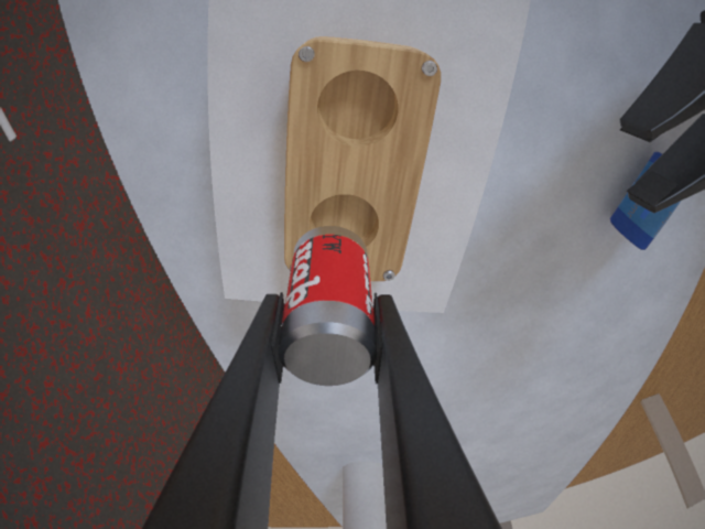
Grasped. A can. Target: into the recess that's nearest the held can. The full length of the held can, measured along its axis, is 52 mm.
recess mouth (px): (344, 225)
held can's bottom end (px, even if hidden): (330, 254)
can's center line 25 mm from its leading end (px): (329, 298)
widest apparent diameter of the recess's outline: 70 px
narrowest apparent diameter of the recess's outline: 59 px
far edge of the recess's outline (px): (343, 253)
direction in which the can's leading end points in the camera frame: [-0.02, -0.61, 0.80]
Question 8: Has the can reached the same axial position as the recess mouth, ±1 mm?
no
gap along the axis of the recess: 19.0 mm
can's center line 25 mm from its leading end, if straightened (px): (329, 298)
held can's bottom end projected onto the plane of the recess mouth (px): (331, 228)
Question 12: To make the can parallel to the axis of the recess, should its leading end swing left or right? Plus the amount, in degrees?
0°
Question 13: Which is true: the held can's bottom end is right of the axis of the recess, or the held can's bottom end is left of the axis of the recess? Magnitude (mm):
5.2 mm left
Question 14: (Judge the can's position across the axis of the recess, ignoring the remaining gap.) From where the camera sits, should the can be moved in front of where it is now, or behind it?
in front
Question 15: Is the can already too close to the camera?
No
